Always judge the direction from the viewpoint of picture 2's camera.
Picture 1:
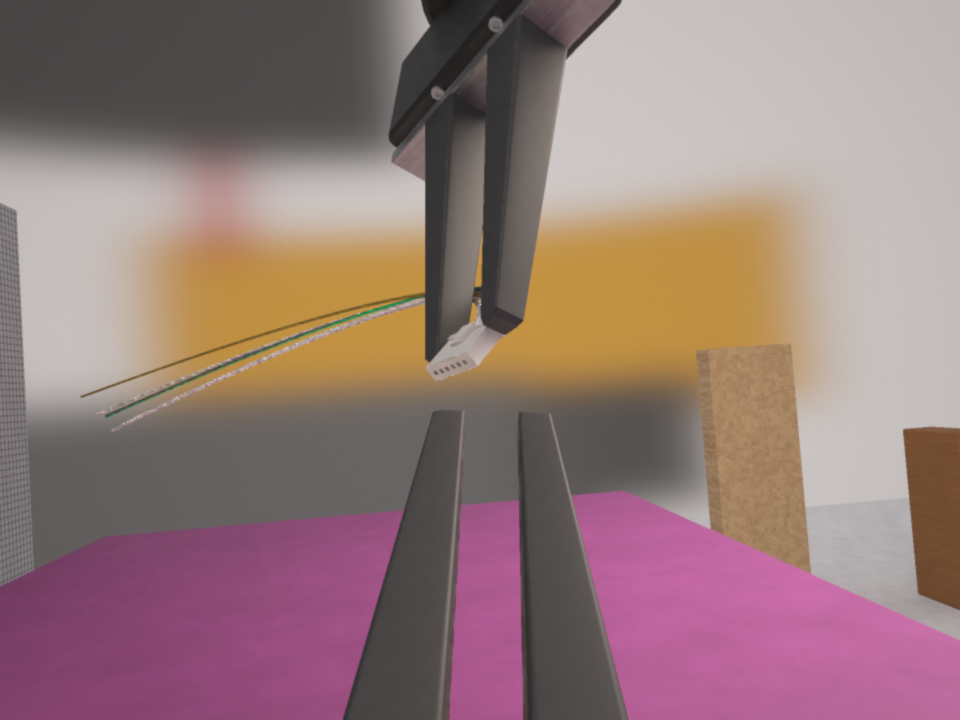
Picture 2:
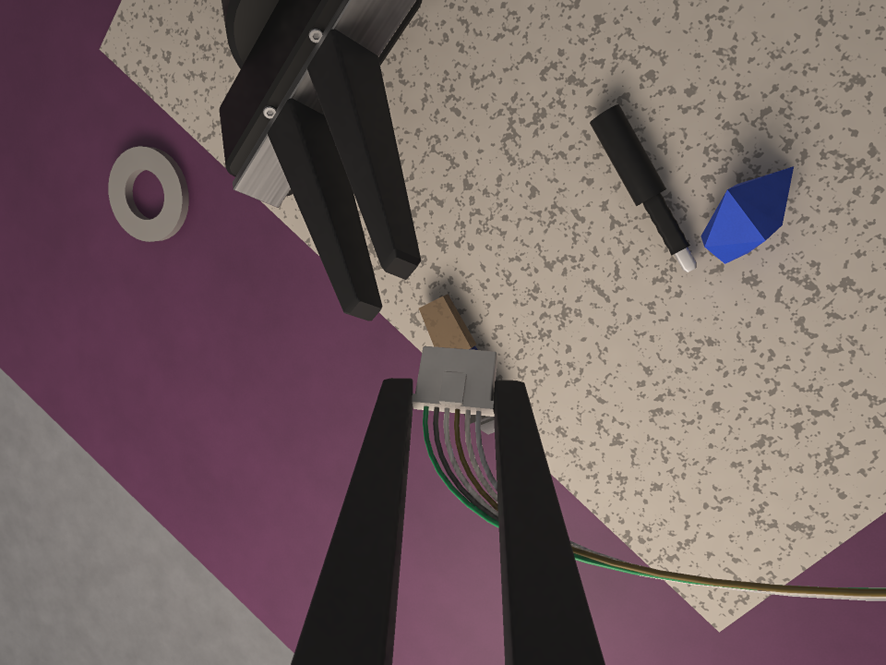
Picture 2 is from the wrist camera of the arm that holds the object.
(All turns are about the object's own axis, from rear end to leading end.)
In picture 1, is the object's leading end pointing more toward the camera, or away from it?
Toward

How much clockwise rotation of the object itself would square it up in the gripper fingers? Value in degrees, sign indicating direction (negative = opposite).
8

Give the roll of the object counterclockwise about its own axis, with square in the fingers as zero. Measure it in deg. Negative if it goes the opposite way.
8
